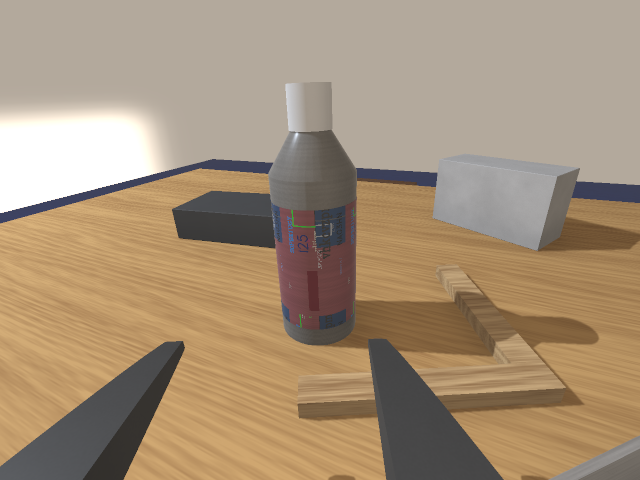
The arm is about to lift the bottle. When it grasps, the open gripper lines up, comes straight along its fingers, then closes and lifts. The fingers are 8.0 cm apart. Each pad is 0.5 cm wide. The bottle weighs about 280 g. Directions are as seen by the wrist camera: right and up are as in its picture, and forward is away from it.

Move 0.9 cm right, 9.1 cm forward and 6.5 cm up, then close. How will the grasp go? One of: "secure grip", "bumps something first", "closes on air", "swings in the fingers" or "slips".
secure grip

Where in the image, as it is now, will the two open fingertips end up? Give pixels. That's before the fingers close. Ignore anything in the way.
(249, 212) and (361, 209)

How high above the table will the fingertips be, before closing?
9.5 cm

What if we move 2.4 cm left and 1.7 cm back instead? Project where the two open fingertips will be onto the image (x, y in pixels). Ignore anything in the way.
(103, 358) and (312, 356)

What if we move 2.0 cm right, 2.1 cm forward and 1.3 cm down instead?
(241, 356) and (402, 354)

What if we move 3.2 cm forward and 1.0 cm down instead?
(209, 342) and (358, 341)
